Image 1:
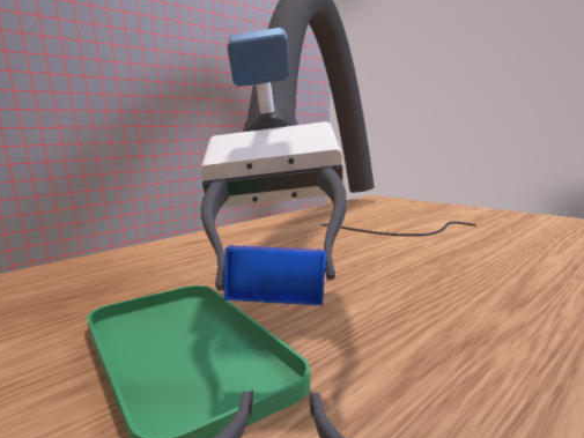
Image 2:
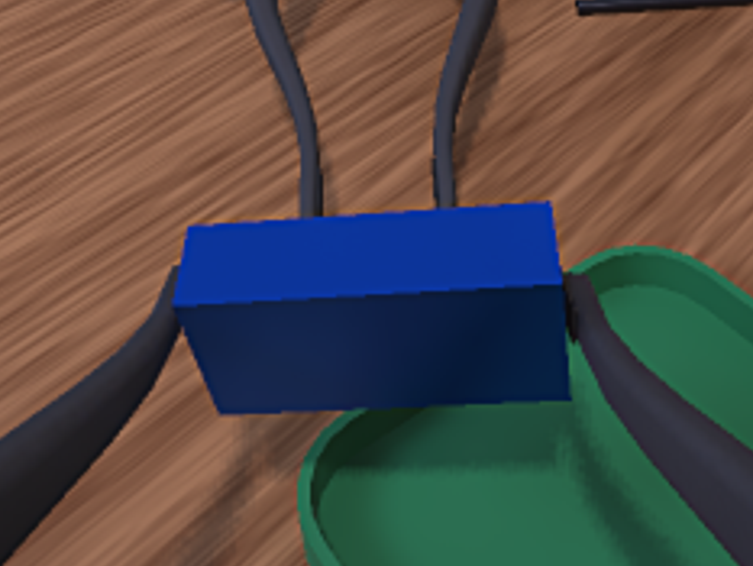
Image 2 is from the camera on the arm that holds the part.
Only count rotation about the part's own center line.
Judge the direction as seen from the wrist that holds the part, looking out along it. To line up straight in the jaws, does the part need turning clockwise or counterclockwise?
Clockwise

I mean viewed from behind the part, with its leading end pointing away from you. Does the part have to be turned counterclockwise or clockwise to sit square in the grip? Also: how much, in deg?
9 degrees clockwise
